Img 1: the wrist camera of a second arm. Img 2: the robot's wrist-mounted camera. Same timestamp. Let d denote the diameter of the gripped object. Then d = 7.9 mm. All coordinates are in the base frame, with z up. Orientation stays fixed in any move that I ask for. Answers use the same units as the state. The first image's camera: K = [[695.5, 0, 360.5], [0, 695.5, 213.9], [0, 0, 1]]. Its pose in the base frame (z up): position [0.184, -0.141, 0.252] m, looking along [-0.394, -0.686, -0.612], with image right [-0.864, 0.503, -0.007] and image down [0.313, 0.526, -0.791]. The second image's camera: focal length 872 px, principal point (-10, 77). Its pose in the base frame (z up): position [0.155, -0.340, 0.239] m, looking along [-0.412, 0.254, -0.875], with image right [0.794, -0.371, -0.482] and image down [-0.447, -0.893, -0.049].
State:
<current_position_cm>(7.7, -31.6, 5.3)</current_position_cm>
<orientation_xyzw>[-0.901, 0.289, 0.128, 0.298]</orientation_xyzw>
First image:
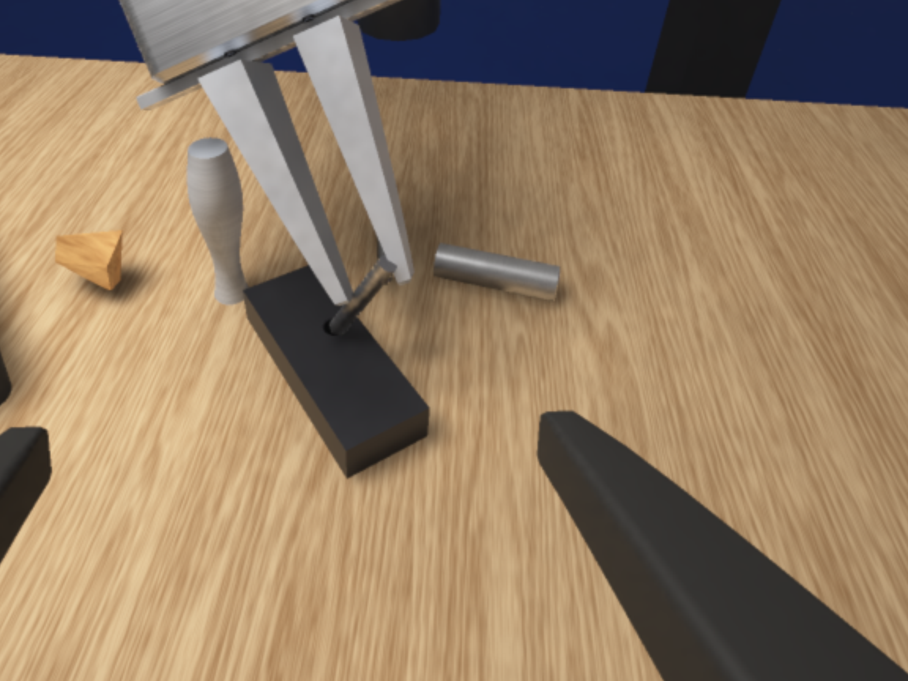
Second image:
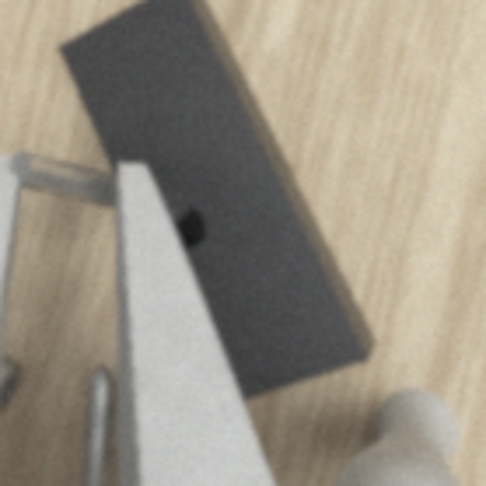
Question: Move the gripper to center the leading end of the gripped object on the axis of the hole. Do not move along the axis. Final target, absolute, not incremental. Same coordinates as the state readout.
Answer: (7.4, -32.0, 5.3)
